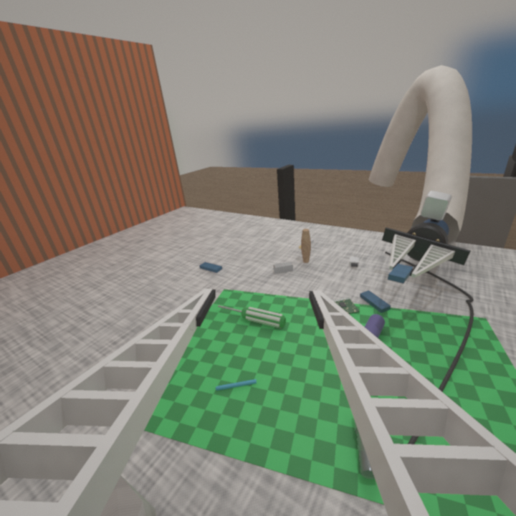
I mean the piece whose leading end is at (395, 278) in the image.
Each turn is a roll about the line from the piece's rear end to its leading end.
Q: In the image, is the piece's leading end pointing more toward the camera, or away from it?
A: Toward

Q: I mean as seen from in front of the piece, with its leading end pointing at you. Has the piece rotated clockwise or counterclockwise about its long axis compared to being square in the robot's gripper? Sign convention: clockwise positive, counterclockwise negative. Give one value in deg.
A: -7

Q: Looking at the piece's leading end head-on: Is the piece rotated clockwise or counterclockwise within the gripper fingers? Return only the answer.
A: Counterclockwise
